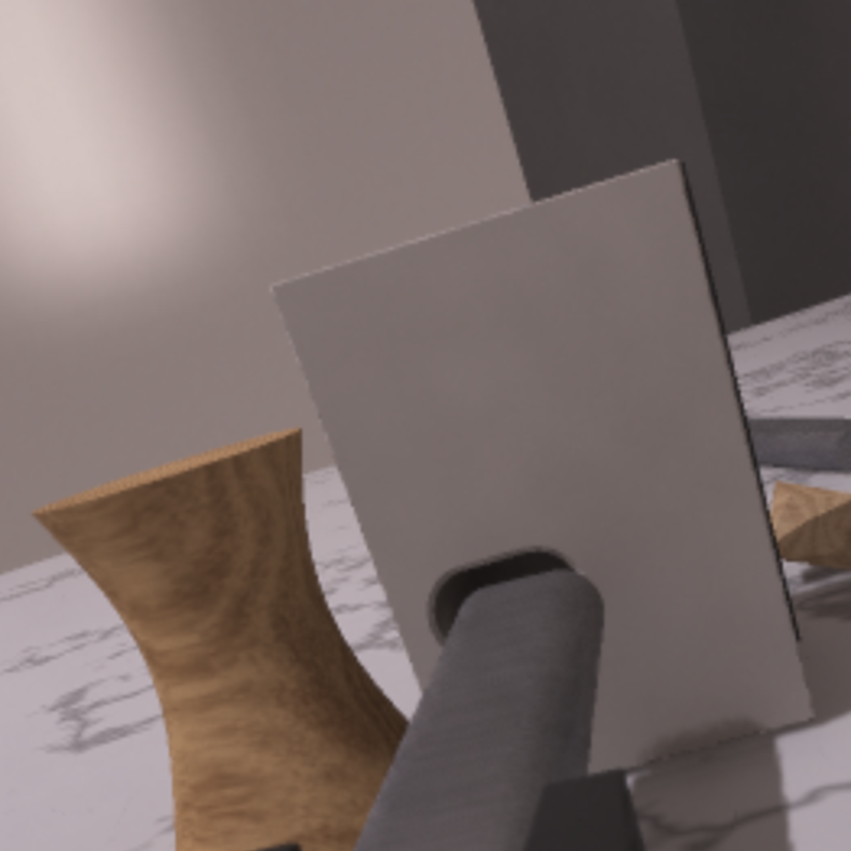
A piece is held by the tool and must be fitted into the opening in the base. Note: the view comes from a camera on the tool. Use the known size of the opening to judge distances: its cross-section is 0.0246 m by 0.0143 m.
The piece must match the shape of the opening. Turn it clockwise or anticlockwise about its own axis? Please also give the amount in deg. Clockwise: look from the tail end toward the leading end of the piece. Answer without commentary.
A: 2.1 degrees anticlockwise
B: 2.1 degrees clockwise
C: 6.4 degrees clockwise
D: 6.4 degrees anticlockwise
A
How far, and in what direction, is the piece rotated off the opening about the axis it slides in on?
2.1 degrees clockwise
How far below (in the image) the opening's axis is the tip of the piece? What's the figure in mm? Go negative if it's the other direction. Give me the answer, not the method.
-0.2
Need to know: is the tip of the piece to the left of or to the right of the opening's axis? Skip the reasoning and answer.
right
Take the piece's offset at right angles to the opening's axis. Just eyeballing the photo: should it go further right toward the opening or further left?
It should go further left.
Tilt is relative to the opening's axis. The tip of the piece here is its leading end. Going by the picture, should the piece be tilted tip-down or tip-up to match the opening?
tip-down
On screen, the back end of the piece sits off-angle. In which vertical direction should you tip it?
Up
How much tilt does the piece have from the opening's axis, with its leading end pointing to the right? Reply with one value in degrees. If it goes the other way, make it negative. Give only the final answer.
-0.9
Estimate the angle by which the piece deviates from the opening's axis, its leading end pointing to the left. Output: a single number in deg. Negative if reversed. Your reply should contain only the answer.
+0.9
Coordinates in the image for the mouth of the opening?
x=508, y=606
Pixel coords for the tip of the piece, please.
x=531, y=619
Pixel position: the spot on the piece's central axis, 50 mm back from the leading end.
x=500, y=730
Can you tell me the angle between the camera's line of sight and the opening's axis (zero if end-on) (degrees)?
14.6 degrees
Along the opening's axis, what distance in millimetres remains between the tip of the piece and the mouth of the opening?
Hard to tell from nearly end-on: probably 0 to 20 mm. A look from the side would settle it.
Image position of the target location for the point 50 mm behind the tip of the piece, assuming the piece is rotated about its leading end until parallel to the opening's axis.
x=493, y=716
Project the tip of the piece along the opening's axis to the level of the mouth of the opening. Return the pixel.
x=536, y=604
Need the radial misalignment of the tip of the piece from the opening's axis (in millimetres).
4.6 mm
